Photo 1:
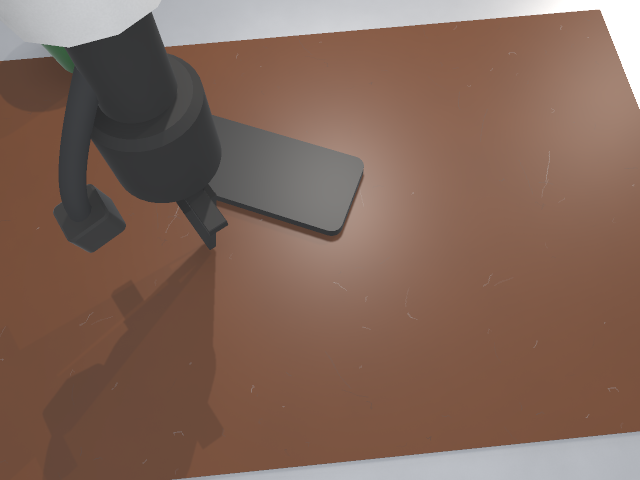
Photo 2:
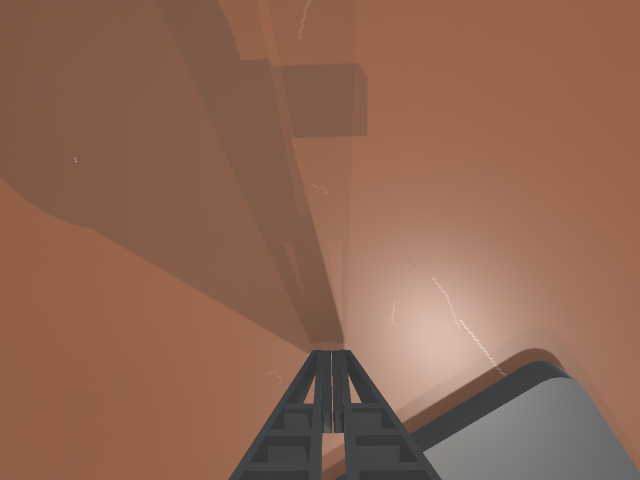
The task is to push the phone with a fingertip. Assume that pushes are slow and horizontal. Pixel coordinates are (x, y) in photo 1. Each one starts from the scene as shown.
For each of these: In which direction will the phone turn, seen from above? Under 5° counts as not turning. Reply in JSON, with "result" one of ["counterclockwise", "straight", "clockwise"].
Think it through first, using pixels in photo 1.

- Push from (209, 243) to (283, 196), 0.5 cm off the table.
Center of mass: (267, 172)
Looking along the push, its line passes 2.7 cm right of the center of mass.
Pushing on the right turns it counterclockwise.
Answer: {"result": "counterclockwise"}

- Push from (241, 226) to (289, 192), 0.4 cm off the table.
Center of mass: (267, 172)
Looking along the push, its line passes 2.7 cm right of the center of mass.
Pushing on the right turns it counterclockwise.
Answer: {"result": "counterclockwise"}

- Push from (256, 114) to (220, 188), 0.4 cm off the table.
Center of mass: (267, 172)
Looking along the push, its line passes 3.2 cm right of the center of mass.
Pushing on the right turns it counterclockwise.
Answer: {"result": "counterclockwise"}
